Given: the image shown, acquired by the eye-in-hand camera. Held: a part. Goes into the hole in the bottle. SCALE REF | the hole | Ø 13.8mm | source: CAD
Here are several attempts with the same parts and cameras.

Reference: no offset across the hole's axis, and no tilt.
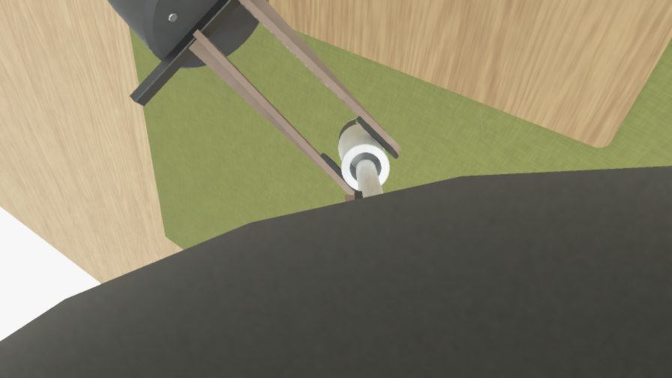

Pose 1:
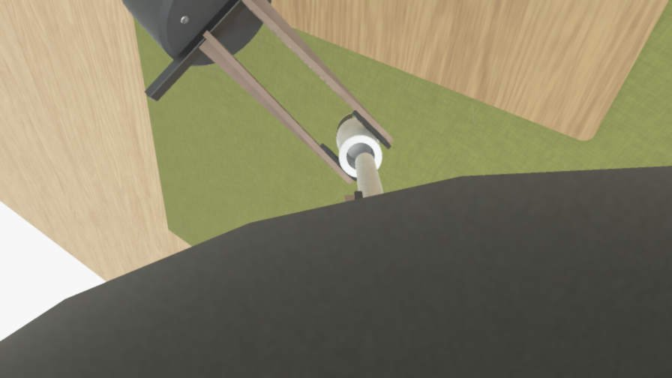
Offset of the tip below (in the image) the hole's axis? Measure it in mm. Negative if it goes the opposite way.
-2.8
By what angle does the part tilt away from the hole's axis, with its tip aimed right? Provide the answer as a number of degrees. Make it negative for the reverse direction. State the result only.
0
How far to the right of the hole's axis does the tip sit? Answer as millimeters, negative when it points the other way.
1.0

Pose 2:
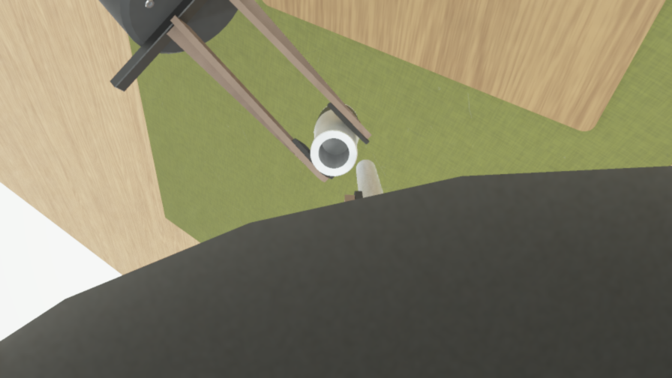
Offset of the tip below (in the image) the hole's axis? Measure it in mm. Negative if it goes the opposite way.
4.8
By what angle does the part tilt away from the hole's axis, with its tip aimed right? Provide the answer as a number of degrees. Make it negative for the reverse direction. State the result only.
-1
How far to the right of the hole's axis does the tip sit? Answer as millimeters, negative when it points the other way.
13.8

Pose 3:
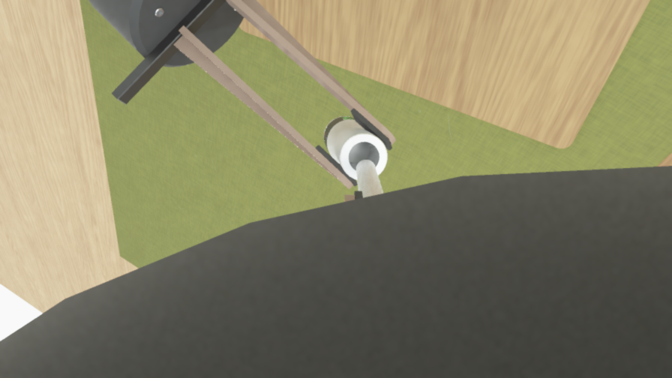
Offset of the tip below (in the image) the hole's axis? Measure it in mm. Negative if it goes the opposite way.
4.2
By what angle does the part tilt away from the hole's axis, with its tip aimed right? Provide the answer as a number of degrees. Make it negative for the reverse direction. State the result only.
5
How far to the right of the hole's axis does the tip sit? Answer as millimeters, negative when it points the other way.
0.0

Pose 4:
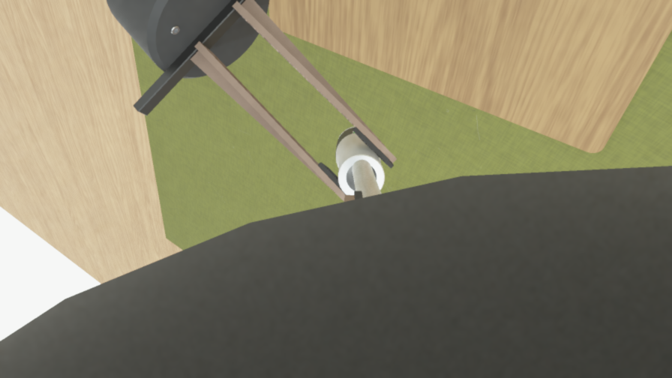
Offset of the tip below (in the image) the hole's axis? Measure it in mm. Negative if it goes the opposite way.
-5.8
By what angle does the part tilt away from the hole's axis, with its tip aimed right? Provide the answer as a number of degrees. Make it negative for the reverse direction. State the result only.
-1
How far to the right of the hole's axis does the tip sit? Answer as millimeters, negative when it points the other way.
-0.2
